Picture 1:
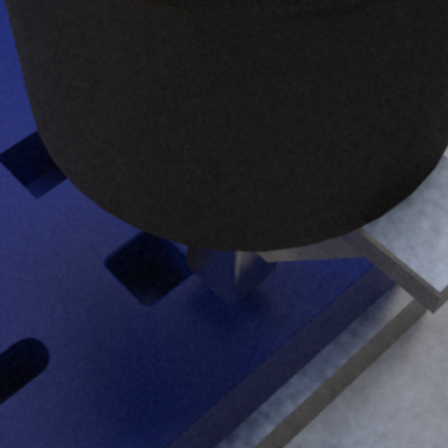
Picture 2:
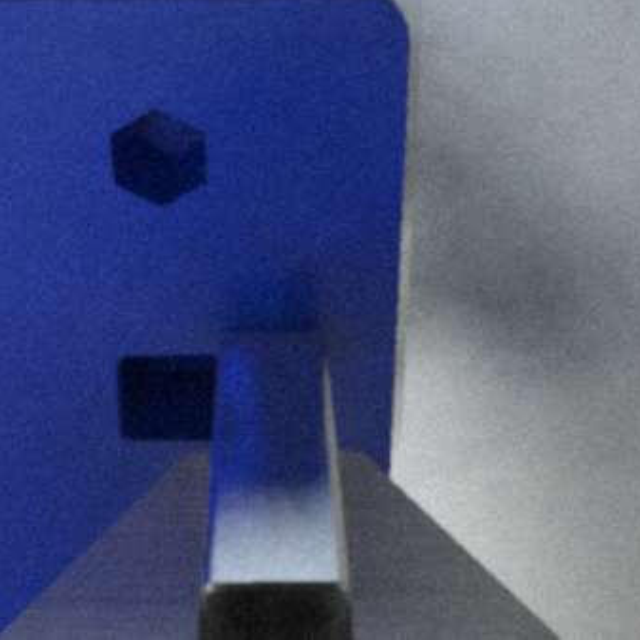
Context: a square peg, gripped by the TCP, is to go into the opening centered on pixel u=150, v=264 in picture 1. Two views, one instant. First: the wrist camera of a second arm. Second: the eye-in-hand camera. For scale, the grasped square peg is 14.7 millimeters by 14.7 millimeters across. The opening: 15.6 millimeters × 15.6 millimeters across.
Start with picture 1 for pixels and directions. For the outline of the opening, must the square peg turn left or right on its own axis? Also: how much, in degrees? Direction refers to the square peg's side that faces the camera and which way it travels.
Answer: 0°
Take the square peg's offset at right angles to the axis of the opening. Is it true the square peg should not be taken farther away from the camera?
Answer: No
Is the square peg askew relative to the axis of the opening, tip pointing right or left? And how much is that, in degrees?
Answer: Right, 1°
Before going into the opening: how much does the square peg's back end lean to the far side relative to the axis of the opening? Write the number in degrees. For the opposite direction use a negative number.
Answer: -2
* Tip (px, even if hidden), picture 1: (231, 266)
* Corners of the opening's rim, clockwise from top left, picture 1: (102, 261), (153, 223), (199, 267), (147, 307)
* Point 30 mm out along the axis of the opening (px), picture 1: (152, 186)
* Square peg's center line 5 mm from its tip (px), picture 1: (232, 254)
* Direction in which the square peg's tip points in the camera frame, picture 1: [0.01, 0.63, 0.78]
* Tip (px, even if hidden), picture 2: (272, 374)
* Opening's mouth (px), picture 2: (172, 401)
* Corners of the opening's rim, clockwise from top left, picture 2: (117, 357), (222, 357), (225, 442), (123, 443)
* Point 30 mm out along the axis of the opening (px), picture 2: (148, 555)
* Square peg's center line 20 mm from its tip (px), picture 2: (274, 478)
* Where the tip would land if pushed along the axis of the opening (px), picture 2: (272, 345)
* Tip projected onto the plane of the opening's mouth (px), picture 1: (228, 283)
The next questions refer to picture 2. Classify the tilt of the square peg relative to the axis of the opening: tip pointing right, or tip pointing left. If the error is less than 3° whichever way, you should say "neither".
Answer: neither
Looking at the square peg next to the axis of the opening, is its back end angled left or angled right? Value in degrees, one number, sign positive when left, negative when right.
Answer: 0
